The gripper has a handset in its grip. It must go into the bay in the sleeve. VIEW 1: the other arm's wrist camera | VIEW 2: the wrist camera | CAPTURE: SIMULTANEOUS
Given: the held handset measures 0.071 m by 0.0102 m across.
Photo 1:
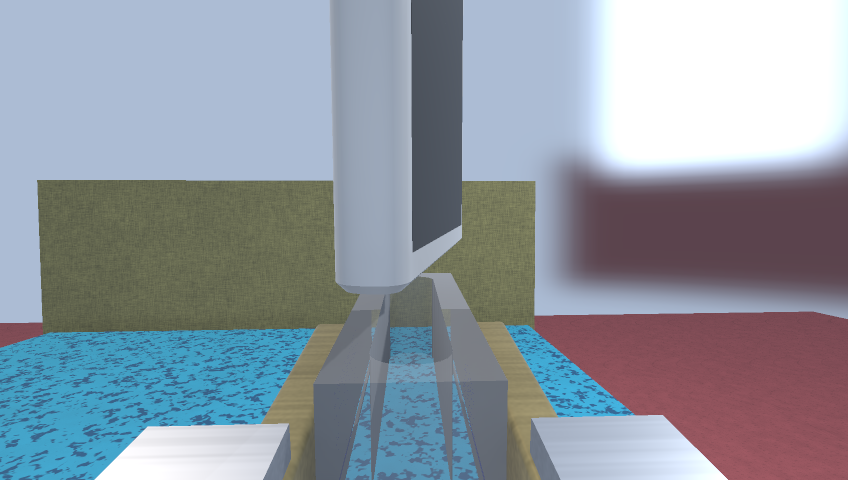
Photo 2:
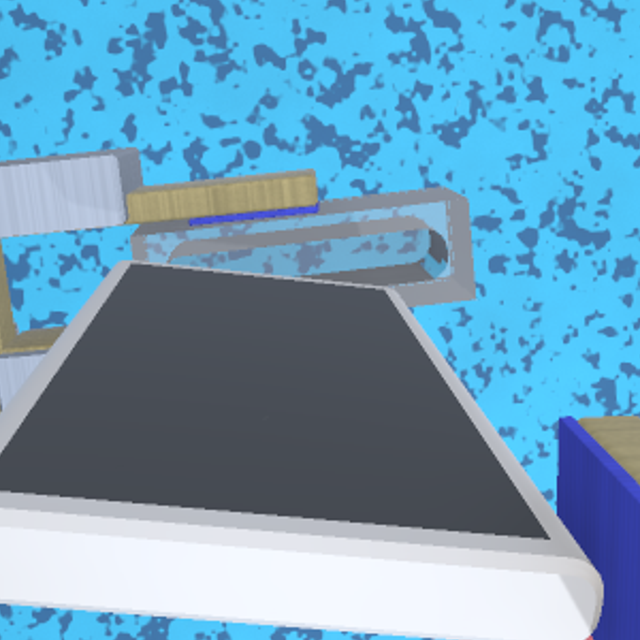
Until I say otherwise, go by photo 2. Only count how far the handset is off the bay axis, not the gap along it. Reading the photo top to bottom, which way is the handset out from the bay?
Toward the bottom

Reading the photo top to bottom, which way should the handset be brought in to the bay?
Toward the top

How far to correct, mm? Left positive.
-13 mm

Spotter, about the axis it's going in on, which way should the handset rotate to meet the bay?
Counterclockwise

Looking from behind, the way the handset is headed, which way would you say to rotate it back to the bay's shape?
Counterclockwise.

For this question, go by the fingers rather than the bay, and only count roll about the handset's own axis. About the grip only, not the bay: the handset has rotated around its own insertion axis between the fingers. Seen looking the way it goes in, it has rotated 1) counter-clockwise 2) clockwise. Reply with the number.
2

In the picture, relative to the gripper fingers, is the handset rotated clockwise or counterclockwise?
It's rotated clockwise.

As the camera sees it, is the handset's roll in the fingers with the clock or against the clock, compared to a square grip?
with the clock
